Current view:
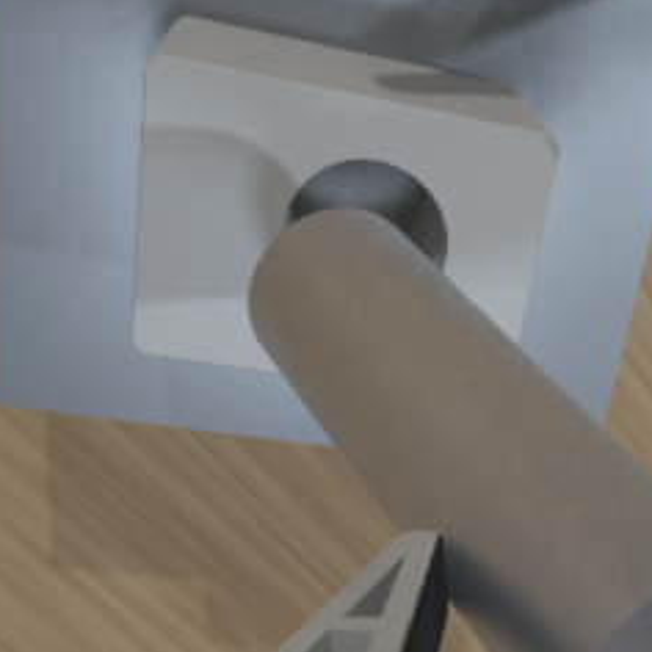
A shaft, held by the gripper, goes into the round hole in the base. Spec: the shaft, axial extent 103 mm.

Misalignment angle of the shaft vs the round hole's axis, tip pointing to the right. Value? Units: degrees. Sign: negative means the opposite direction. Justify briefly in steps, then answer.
Tip at [336, 295]
50 mm back along its center line: [469, 447]
If it were straight, that would be at [344, 413]
The difference has a component of 121.3 px to the right
At about 7.3 px/mm, that's 121.3 / 7.3 = 16.6 mm
Its back end leans asin(16.6 / 50) = 19° that way, so its tip points to the left
=> -19
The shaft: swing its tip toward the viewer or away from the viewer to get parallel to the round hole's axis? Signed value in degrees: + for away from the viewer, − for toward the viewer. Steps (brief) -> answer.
Tip at [336, 295]
50 mm back along its center line: [469, 447]
If it were straight, that would be at [344, 413]
The difference has a component of 55.3 px away from the viewer
At about 6.67 px/mm, that's 55.3 / 6.67 = 8.3 mm
Its back end leans asin(8.3 / 50) = 10° that way, so its tip points toward the viewer
=> 10
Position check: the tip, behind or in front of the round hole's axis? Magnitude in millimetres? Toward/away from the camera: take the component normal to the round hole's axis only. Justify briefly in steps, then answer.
Tip at [336, 295], round hole at [366, 243]
Gap along the axis ≈ 32.4 mm
Pushed straight in, it lands at [332, 241]
Its miss has a component of 4.0 px toward the viewer
Scale that way ≈ 5.27 px/mm
Offset = 4.0 / 5.27 = 0.8 mm
=> In front, 0.8 mm
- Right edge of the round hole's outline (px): [447, 237]
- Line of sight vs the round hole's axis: 16°
